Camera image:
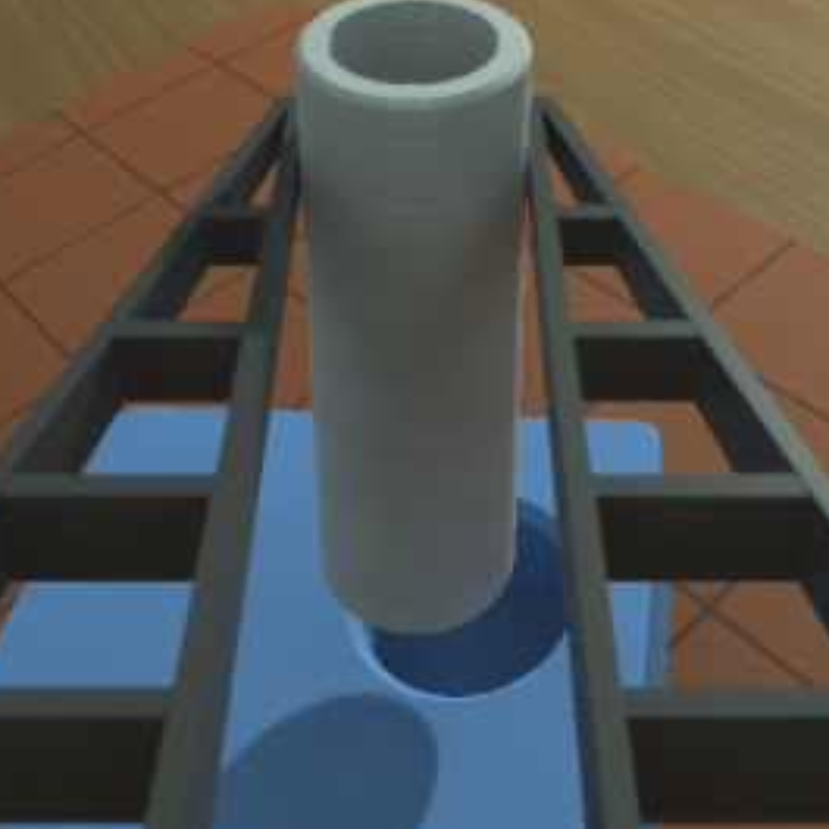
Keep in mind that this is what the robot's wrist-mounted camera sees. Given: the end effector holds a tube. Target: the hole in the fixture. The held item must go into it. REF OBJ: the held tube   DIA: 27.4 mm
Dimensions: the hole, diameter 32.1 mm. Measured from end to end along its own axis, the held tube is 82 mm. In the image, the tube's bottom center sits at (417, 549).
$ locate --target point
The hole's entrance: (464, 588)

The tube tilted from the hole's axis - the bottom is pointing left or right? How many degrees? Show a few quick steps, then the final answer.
Bottom at (417, 549)
50 mm back along its center line: (414, 263)
If it were straight, that would be at (350, 269)
The difference has a component of 63.7 px right
At about 8.0 px/mm, that's 63.7 / 8.0 = 8.0 mm
Its top leans asin(8.0 / 50) = 9° that way, so its bottom points left
Final answer: left, 9°

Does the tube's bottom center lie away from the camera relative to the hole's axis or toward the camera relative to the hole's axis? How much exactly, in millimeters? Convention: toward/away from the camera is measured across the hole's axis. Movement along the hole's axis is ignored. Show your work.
Bottom at (417, 549), hole at (464, 588)
Gap along the axis ≈ 15.4 mm
Pushed straight in, it lands at (435, 623)
Its miss has a component of 25.5 px toward the camera
Scale that way ≈ 5.77 px/mm
Offset = 25.5 / 5.77 = 4.4 mm
Final answer: toward, 4.4 mm

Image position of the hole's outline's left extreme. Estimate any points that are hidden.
(360, 617)

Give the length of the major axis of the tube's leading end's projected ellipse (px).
194 px

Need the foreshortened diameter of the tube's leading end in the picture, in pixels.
159 px

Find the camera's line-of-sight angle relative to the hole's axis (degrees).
40°

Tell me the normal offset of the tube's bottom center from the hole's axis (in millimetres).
7.0 mm
